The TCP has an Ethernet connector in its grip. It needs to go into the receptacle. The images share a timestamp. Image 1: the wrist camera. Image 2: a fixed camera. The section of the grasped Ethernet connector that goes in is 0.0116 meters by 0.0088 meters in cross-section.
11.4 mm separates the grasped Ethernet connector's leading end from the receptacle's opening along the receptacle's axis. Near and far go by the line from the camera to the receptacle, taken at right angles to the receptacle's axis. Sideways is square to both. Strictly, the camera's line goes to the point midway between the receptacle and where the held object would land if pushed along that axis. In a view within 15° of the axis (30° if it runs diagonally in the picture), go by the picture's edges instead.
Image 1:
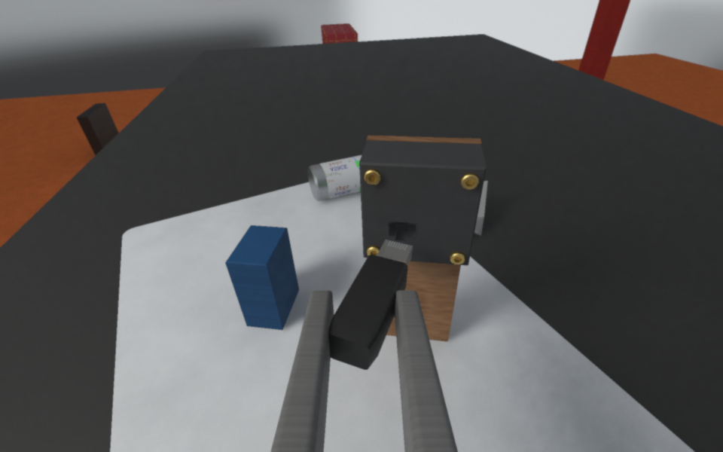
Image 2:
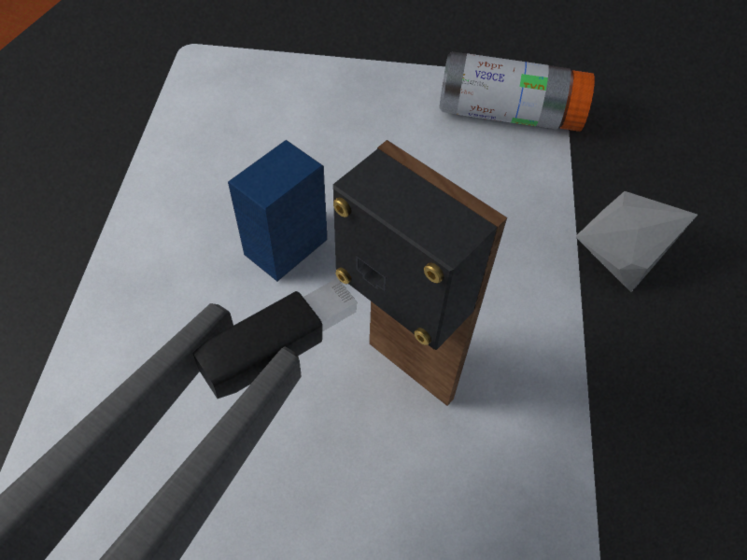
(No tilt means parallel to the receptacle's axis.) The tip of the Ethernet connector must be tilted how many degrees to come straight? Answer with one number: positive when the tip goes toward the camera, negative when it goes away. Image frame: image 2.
-3.7°

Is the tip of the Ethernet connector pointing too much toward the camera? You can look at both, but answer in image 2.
Yes
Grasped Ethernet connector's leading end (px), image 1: (398, 248)
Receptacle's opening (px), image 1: (401, 230)
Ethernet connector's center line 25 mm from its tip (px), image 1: (378, 288)
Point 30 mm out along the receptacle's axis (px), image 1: (396, 278)
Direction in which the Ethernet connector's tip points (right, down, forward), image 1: [0.36, -0.54, 0.76]
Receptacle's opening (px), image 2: (370, 273)
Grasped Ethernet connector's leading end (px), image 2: (347, 294)
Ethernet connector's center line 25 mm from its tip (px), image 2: (284, 330)
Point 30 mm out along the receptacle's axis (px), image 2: (309, 328)
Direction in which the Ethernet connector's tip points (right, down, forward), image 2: [0.81, -0.46, 0.37]
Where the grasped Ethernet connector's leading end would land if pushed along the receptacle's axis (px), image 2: (369, 274)
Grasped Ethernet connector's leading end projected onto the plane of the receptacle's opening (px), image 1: (400, 232)
